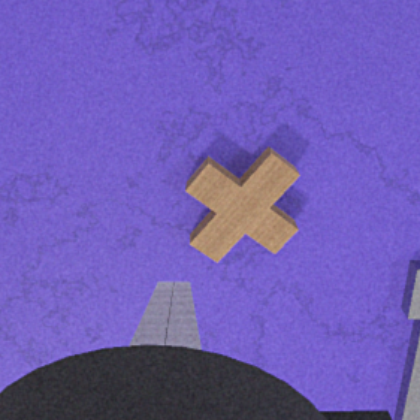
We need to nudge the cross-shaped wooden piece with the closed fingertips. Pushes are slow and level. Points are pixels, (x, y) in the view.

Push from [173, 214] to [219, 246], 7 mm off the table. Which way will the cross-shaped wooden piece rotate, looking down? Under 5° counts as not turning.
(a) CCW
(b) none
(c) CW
a
